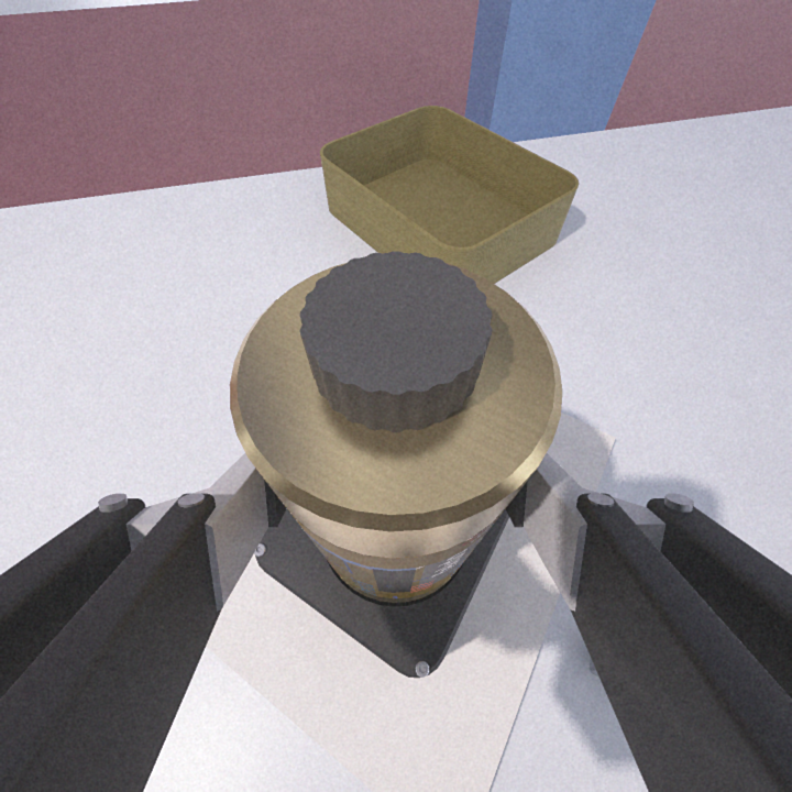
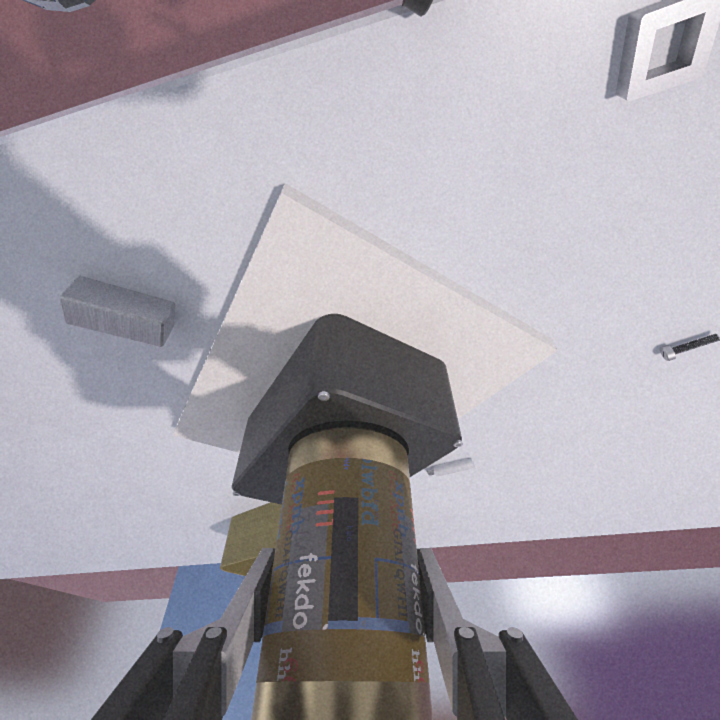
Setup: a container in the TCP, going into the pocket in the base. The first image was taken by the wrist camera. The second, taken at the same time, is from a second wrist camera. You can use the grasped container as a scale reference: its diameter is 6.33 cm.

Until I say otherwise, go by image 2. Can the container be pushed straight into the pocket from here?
Yes. It's lined up and straight, so slide it straight in.
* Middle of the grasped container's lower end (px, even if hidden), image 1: (395, 521)
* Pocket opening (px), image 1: (395, 522)
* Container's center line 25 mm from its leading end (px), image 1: (395, 503)
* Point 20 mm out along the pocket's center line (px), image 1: (395, 508)
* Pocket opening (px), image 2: (348, 453)
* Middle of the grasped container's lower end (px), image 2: (348, 456)
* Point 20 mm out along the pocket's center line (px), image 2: (348, 489)
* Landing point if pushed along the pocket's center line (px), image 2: (348, 453)
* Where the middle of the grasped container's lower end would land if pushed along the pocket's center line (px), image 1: (396, 522)
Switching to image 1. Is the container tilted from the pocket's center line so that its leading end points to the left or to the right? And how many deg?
0°
